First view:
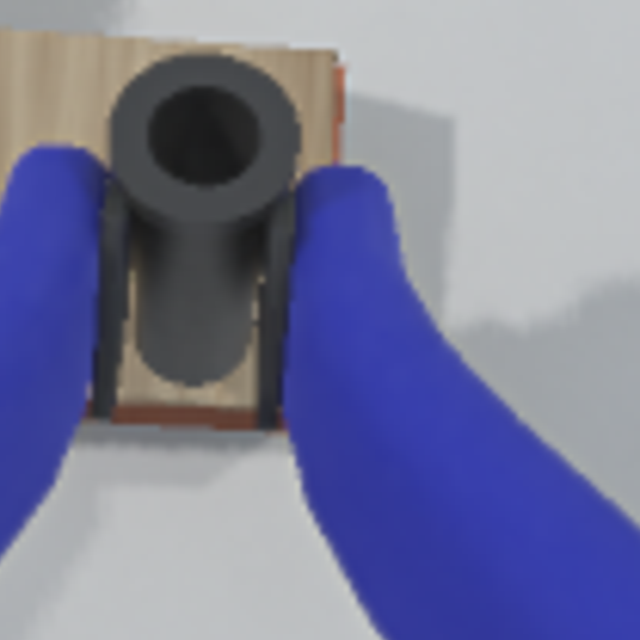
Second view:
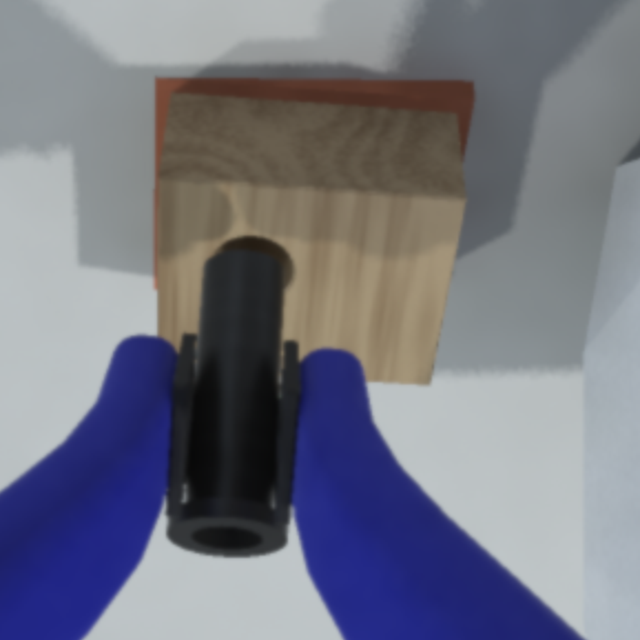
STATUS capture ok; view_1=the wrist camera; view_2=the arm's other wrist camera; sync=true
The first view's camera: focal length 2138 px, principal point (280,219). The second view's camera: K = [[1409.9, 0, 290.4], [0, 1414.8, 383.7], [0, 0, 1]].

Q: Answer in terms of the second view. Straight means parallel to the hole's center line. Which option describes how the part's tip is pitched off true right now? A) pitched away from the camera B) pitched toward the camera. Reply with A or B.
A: B

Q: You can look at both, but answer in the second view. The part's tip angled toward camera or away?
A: toward

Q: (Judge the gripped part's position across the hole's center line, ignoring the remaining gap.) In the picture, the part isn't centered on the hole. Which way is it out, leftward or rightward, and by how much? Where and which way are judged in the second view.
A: Leftward, 1 mm

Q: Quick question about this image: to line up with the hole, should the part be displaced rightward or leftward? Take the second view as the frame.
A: It should be displaced rightward.

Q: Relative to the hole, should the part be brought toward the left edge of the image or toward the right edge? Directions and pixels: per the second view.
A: It should be brought toward the right edge.

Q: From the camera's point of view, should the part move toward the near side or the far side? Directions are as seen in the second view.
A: Toward the far side.

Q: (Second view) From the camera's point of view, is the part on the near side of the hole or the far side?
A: The near side.

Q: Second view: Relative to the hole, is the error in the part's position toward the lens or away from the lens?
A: Toward the lens
